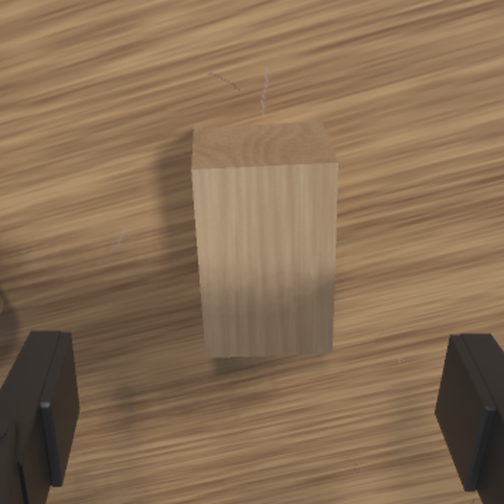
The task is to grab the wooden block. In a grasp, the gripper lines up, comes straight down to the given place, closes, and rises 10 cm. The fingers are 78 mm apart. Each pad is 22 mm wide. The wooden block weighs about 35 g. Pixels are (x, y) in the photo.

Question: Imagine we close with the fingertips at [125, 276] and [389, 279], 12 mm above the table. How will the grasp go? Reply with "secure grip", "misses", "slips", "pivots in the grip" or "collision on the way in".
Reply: secure grip
